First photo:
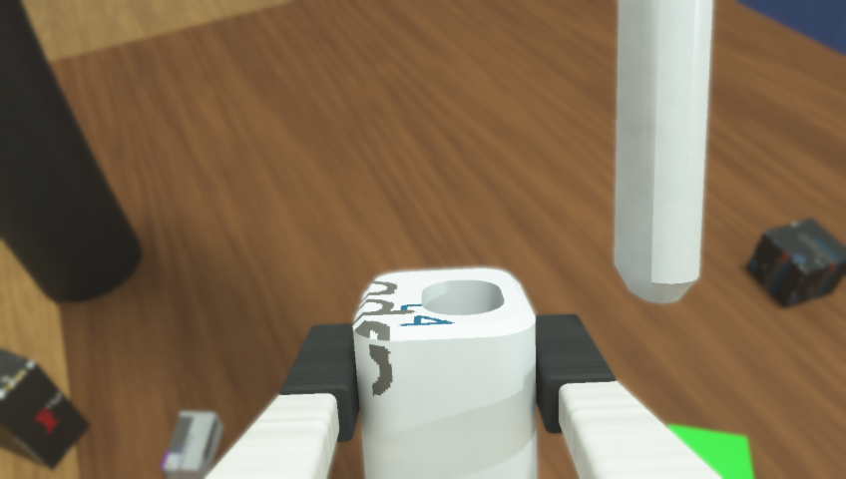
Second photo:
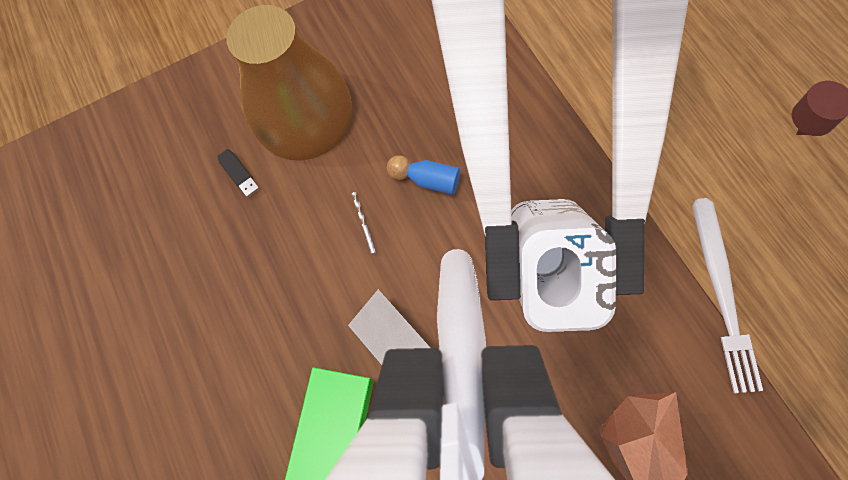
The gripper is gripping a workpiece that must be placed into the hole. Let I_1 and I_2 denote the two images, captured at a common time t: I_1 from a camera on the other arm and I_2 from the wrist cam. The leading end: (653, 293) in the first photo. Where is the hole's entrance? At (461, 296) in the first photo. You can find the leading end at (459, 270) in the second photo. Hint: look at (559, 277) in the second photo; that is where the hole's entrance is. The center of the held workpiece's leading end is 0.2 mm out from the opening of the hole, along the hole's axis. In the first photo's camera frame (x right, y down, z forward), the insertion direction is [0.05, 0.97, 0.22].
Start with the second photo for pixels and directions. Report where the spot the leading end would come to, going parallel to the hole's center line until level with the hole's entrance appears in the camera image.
(459, 270)
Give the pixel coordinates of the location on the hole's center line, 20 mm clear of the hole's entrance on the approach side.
(571, 299)
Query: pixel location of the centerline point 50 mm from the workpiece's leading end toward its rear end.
(461, 329)
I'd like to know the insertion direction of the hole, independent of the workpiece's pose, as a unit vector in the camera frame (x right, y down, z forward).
[0.05, -0.24, 0.97]
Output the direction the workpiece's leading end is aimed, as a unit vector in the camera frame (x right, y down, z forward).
[0.04, -0.21, 0.98]
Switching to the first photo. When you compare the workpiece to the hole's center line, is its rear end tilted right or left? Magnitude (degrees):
0°
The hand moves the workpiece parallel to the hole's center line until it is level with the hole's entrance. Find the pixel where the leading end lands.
(653, 294)
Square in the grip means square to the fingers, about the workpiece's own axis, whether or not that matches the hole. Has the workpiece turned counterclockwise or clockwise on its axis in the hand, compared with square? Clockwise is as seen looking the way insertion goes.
counterclockwise
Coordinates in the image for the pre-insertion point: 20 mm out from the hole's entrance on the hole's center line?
(457, 172)
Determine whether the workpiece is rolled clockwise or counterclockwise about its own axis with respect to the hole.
counterclockwise
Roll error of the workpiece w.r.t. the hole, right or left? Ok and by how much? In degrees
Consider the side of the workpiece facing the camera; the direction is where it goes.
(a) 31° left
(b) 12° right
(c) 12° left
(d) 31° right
b
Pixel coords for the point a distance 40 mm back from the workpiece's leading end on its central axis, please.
(662, 21)
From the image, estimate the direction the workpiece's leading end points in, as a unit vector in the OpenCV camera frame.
[0.06, 0.97, 0.24]
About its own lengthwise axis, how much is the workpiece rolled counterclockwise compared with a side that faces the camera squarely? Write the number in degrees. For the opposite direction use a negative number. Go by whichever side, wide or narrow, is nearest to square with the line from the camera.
31
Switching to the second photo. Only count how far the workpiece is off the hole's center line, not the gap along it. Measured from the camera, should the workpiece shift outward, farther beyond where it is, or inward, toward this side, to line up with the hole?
Outward
